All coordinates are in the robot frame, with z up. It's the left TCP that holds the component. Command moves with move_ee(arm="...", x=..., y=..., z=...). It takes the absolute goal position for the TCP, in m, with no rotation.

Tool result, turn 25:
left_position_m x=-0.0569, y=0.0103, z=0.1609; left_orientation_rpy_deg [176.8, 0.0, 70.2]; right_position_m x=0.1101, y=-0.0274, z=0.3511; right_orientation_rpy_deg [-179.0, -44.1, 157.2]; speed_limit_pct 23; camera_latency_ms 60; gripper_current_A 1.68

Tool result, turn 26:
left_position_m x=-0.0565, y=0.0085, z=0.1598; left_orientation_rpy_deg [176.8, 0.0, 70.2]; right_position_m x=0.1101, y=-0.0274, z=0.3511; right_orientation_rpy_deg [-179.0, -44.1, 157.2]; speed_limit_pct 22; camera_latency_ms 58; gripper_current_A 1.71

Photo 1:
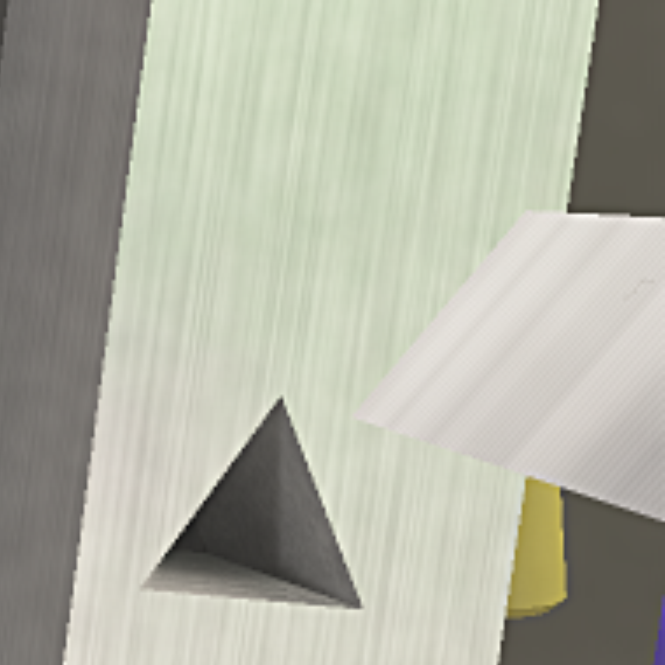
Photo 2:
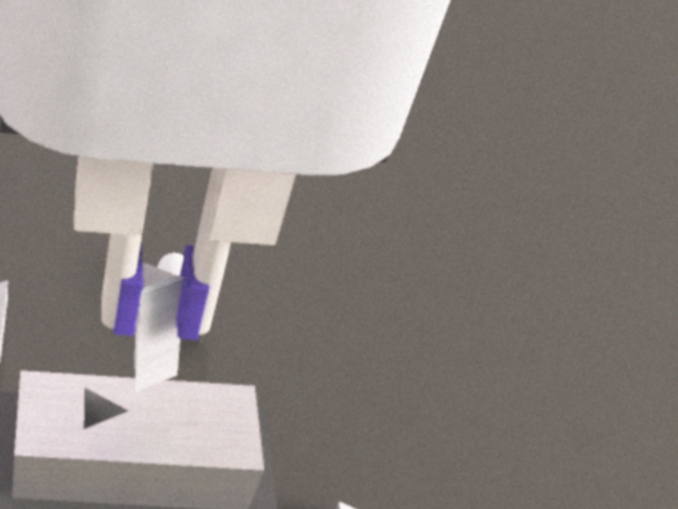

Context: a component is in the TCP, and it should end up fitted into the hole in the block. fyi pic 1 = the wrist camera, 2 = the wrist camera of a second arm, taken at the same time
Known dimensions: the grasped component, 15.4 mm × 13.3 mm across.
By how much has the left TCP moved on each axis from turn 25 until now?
x=0.0004, y=-0.0018, z=-0.0011

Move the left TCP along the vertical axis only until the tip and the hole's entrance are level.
move_ee(arm="left", x=-0.0565, y=0.0085, z=0.1407)
